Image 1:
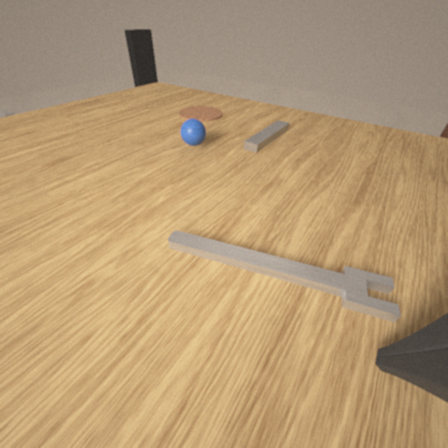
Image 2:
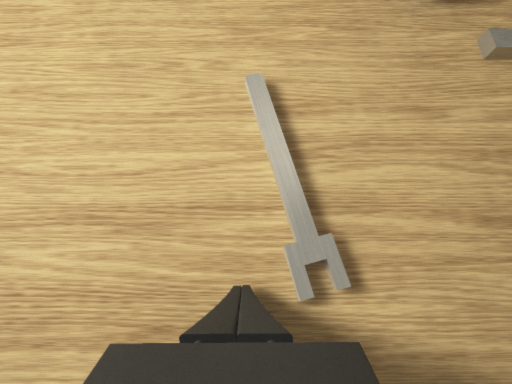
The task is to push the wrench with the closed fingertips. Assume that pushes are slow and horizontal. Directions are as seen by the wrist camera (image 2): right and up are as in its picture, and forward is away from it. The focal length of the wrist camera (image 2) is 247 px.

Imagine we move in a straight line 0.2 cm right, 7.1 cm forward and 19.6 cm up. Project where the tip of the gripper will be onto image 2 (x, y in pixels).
(248, 62)

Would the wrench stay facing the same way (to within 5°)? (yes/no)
yes

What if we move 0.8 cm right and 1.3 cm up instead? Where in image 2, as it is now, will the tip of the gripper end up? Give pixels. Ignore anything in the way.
(253, 270)

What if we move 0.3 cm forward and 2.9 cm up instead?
(242, 246)
